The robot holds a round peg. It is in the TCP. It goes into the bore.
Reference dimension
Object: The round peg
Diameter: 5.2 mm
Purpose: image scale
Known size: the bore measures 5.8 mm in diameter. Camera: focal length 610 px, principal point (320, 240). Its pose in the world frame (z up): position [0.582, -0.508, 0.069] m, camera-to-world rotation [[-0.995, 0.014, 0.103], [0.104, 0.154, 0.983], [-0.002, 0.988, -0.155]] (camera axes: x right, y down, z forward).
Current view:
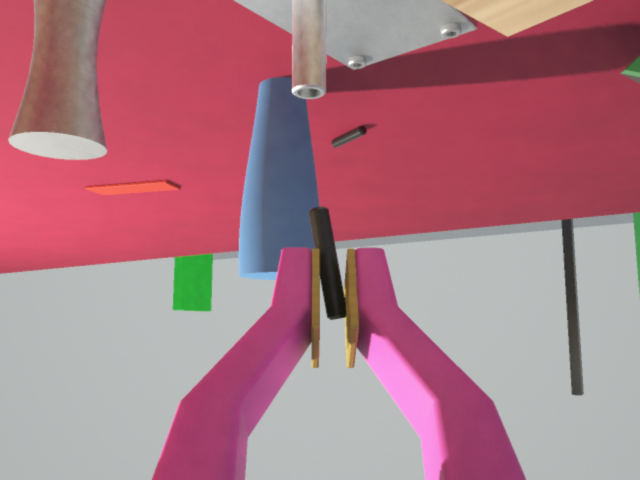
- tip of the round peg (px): (318, 208)
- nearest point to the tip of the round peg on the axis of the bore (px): (308, 202)
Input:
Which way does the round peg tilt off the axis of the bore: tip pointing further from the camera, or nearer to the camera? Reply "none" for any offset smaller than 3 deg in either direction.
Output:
none
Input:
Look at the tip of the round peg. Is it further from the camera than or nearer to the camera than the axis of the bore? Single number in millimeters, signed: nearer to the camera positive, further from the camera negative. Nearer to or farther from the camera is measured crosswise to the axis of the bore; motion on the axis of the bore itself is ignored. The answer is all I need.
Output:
-7
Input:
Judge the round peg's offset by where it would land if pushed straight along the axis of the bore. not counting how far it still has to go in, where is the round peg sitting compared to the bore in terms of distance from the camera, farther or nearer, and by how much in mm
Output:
farther, 7 mm
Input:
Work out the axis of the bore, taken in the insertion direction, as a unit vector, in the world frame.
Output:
[0.00, 0.00, -1.00]
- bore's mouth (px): (309, 93)
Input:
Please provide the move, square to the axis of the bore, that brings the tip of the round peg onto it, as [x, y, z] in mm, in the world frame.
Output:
[1.5, -7.3, 0.0]
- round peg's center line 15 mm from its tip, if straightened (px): (317, 268)
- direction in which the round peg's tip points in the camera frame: [-0.17, -0.97, 0.15]
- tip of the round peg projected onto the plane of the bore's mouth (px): (318, 103)
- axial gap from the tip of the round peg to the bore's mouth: 27 mm
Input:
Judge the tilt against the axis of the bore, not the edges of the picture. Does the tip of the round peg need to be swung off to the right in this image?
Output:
Yes.
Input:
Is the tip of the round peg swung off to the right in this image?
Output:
No.
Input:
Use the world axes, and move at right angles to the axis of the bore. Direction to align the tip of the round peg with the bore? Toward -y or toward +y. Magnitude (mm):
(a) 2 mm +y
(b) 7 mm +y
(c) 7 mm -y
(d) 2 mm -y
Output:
c
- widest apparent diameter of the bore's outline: 24 px
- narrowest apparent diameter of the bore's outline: 9 px
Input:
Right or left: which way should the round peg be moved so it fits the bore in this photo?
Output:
left
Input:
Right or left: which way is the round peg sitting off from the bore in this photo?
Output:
right
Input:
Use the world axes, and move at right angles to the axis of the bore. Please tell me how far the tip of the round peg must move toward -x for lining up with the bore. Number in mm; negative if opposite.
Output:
-2
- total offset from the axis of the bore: 7 mm
